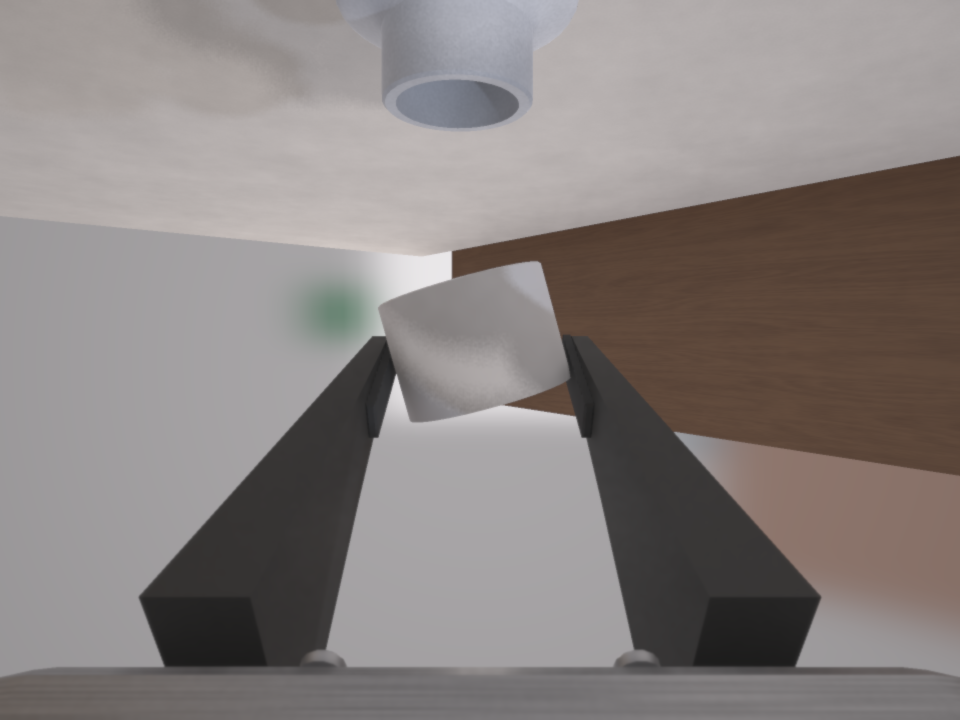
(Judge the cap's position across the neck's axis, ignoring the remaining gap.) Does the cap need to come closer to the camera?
Yes.
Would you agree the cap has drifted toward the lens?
No
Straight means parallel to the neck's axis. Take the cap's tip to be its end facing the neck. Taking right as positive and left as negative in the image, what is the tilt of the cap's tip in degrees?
-15°
